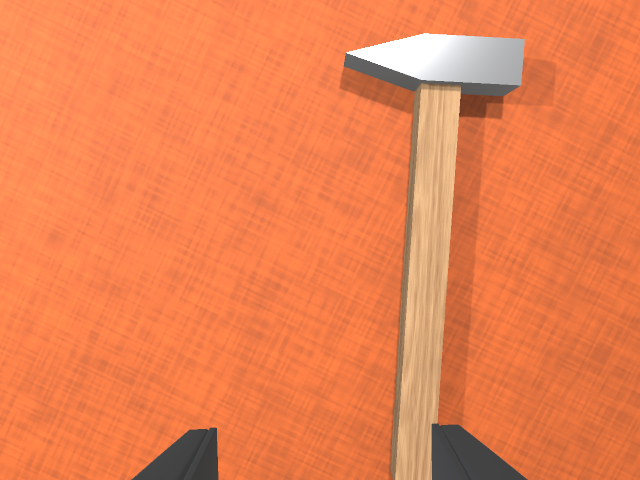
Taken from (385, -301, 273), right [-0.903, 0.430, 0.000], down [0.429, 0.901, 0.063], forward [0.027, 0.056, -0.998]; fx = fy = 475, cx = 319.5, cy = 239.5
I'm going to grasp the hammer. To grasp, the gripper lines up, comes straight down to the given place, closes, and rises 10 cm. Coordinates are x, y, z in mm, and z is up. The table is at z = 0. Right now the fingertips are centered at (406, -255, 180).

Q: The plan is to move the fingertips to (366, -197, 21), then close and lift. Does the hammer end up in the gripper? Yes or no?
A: No

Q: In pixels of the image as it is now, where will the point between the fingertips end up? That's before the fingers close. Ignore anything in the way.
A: (435, 367)

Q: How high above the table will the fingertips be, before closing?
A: 21 mm
